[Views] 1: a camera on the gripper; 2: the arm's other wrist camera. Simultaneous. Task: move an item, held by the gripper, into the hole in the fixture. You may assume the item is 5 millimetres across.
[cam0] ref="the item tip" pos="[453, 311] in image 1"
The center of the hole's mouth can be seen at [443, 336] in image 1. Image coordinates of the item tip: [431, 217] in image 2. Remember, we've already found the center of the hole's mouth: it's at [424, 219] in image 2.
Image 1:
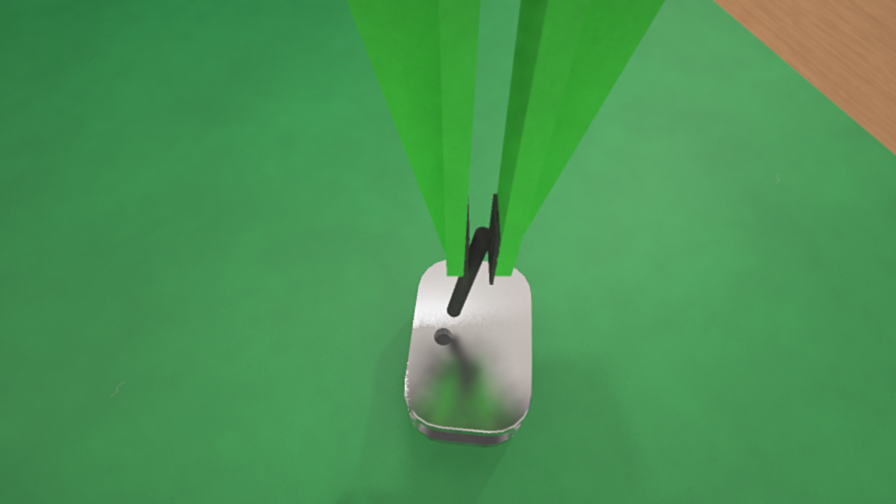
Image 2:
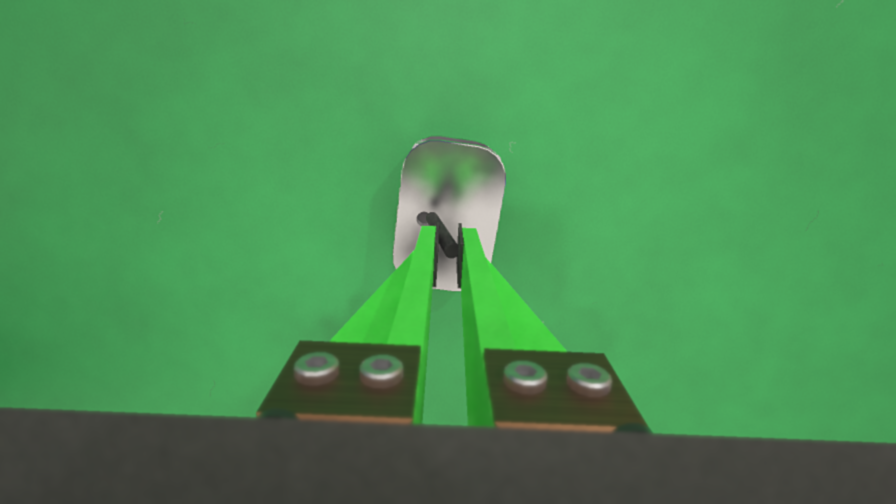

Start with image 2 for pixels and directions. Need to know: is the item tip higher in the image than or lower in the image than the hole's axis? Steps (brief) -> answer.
Tip at [431, 217], hole at [424, 219]
Gap along the axis ≈ 12.7 mm
Pushed straight in, it lands at [432, 210]
Its miss has a component of 8.9 px toward the top of the picture
Scale that way ≈ 2.29 px/mm
Offset = 8.9 / 2.29 = 3.9 mm
So: higher

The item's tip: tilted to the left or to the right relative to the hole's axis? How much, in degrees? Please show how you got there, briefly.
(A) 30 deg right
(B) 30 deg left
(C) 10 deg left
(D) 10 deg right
Tip at [431, 217]
30 mm back along its center line: [444, 237]
If it were straight, that would be at [429, 239]
The difference has a component of 14.9 px to the right
At about 2.94 px/mm, that's 14.9 / 2.94 = 5.1 mm
Its rear end leans asin(5.1 / 30) = 10° that way, so its tip points to the left
So: C
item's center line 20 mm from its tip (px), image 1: [464, 282]
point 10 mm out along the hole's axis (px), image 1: [443, 325]
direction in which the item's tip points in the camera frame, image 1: [-0.17, 0.55, 0.82]
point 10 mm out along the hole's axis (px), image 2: [423, 225]
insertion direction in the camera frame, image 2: [0.00, -0.31, 0.95]
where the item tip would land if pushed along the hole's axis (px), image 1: [453, 326]

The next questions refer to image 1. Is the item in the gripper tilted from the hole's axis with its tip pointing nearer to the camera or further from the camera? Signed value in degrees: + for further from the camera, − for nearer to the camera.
-1
